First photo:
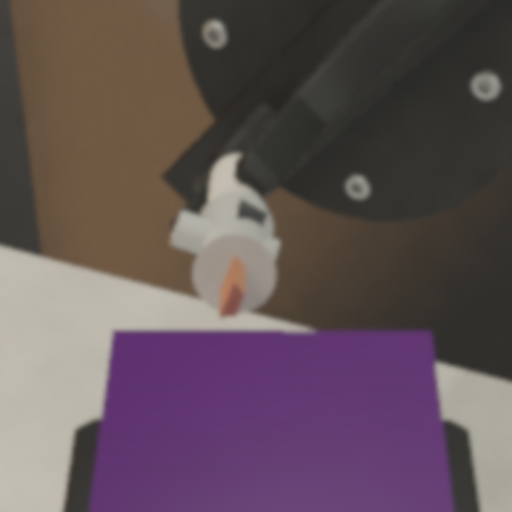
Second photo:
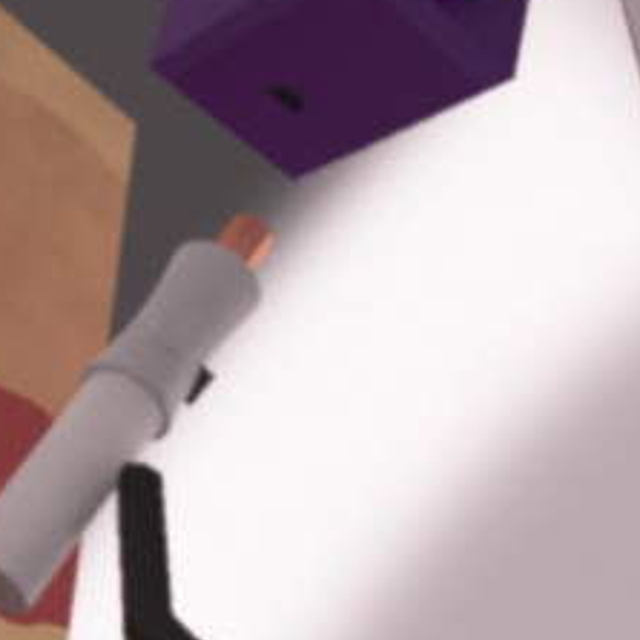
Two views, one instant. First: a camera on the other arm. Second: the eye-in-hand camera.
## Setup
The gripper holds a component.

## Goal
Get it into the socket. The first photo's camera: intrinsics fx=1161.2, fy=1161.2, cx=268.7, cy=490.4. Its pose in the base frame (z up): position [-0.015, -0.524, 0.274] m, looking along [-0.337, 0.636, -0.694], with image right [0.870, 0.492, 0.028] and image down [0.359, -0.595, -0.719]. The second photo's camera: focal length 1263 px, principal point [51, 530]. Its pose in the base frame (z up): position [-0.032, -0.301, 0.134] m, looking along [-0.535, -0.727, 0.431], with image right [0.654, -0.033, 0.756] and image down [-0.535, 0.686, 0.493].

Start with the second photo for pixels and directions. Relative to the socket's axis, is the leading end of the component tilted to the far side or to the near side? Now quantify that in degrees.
far side, 12°
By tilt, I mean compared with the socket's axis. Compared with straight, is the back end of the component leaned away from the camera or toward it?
Toward the camera
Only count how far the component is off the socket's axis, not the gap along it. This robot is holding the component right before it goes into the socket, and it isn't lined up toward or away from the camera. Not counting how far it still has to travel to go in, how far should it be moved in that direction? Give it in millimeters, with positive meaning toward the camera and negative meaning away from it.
+1 mm
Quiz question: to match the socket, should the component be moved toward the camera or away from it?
Toward it
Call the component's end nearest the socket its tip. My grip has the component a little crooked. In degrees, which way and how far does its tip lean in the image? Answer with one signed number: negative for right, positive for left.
-17°
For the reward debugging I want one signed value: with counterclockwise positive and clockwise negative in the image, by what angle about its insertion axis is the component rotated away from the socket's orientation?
21°
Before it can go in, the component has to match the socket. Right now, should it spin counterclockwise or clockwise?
clockwise
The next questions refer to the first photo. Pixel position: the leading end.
[233, 302]
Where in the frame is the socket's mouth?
[233, 408]
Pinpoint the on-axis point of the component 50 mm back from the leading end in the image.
[236, 187]
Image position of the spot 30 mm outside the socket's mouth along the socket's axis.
[238, 235]
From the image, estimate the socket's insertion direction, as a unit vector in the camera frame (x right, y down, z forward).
[0.00, 0.77, -0.64]
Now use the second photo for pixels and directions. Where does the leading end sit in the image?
[258, 225]
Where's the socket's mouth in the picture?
[287, 98]
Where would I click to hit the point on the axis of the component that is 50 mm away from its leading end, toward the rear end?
[9, 557]
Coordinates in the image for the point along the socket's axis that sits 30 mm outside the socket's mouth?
[230, 326]
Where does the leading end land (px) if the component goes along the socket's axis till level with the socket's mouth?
[289, 102]
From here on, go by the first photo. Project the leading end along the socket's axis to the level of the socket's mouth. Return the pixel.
[230, 405]
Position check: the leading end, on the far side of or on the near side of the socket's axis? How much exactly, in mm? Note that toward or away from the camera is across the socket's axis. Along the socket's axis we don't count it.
near side, 1 mm
